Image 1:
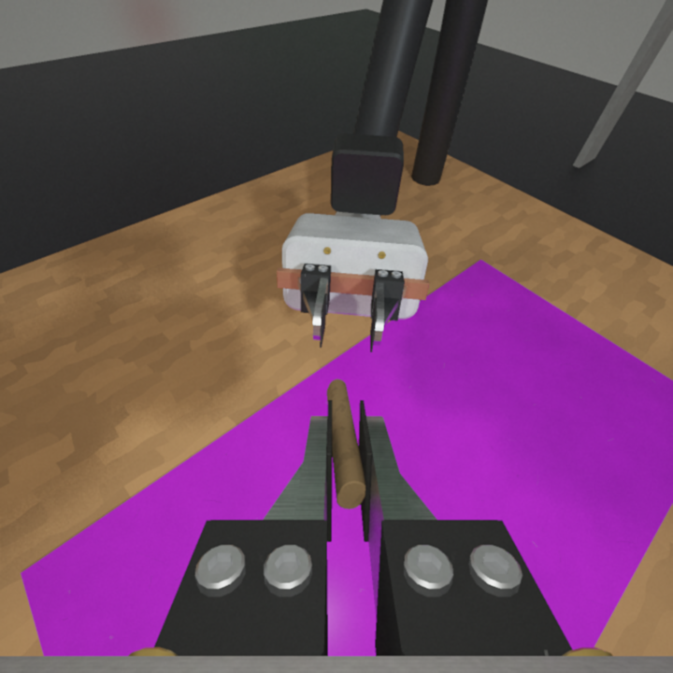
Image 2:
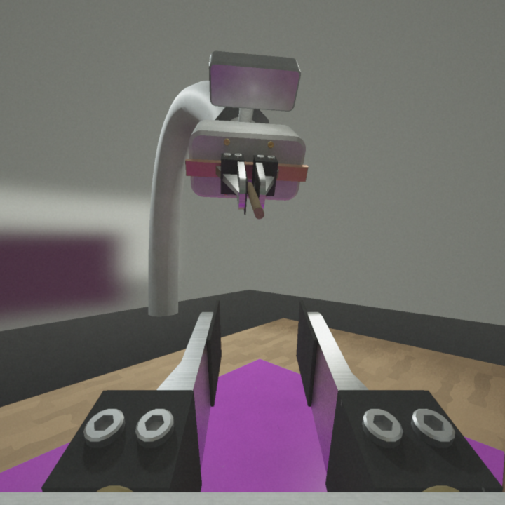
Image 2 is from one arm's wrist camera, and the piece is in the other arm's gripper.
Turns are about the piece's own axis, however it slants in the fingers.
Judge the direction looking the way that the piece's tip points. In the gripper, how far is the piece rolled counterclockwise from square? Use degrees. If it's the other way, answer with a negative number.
-22.4

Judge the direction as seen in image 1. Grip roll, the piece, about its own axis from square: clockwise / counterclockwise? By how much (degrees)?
clockwise, 22.4°

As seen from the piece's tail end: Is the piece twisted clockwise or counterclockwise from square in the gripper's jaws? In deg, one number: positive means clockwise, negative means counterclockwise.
22.4
